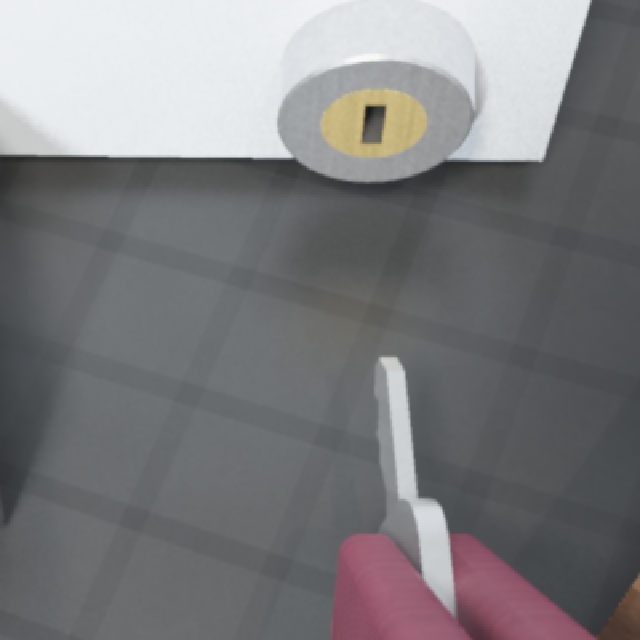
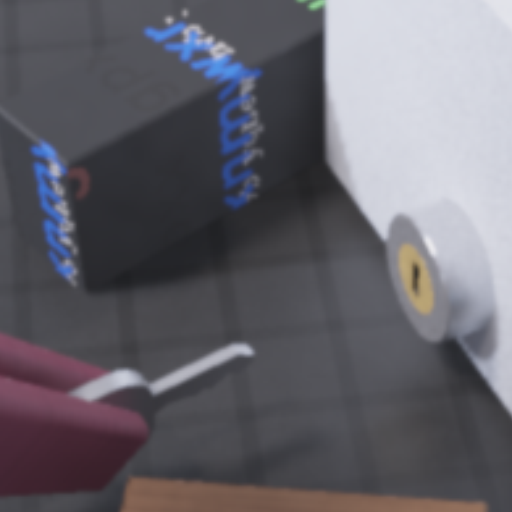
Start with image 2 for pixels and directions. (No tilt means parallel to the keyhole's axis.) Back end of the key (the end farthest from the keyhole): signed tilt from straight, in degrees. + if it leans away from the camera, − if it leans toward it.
-3°

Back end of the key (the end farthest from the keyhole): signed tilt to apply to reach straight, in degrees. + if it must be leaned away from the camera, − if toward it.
3°

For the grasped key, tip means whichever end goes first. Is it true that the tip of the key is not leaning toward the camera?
Yes

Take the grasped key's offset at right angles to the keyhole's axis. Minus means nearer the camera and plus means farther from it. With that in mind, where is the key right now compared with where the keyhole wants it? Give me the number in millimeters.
-1 mm

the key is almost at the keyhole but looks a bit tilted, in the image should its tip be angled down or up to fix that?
its tip should be angled down.

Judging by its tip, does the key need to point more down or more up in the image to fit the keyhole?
down

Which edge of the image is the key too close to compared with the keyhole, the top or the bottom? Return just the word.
bottom

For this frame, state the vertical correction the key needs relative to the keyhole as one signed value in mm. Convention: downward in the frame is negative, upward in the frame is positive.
+3 mm
